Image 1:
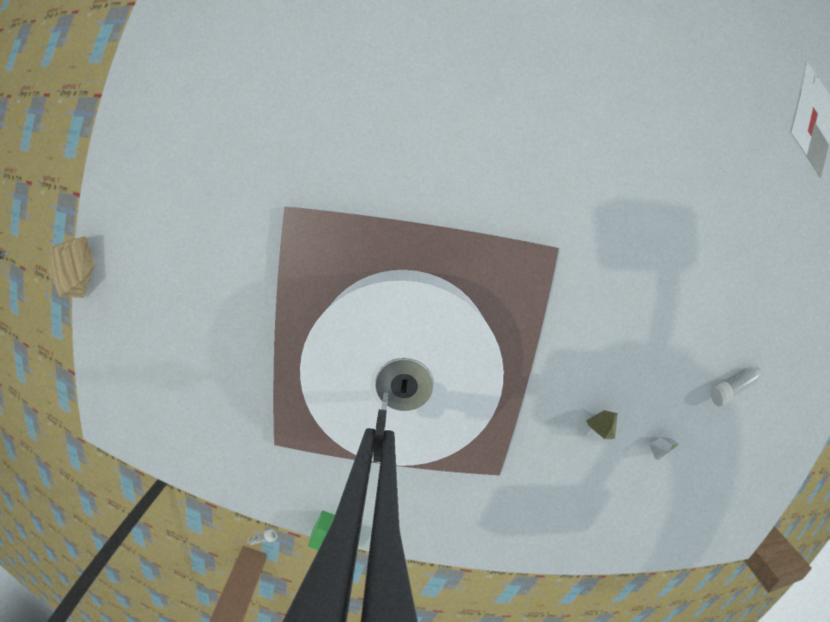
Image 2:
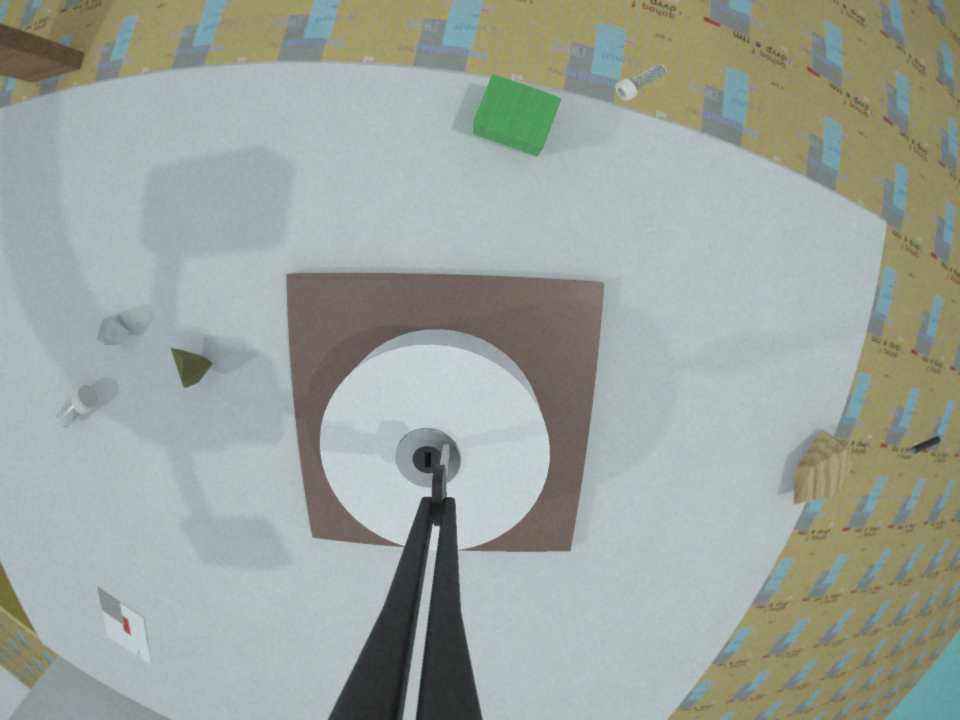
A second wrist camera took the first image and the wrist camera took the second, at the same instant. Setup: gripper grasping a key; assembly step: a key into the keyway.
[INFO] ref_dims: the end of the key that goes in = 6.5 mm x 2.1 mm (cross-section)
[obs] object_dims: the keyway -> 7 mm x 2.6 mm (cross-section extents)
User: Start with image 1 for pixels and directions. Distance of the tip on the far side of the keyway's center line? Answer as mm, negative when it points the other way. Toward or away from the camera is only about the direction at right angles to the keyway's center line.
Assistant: 5.2

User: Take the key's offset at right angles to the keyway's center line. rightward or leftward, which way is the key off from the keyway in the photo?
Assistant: leftward

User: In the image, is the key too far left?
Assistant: Yes
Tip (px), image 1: (386,394)
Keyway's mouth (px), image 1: (404,386)
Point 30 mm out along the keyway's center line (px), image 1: (402,419)
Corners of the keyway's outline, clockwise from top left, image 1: (402,378), (408,379), (406,393), (400,392)
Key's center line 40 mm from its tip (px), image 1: (378,442)
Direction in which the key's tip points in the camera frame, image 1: [0.00, -0.25, 0.97]
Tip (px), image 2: (446,448)
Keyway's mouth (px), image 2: (427,459)
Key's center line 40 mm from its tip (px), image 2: (438,503)
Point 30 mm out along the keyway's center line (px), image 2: (418,499)
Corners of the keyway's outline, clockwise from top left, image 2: (424,452), (431,452), (431,467), (424,467)
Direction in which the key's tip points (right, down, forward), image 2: [0.00, -0.25, 0.97]
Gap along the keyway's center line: 0.2 mm
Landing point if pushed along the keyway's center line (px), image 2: (446,448)
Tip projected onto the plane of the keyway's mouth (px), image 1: (386,394)
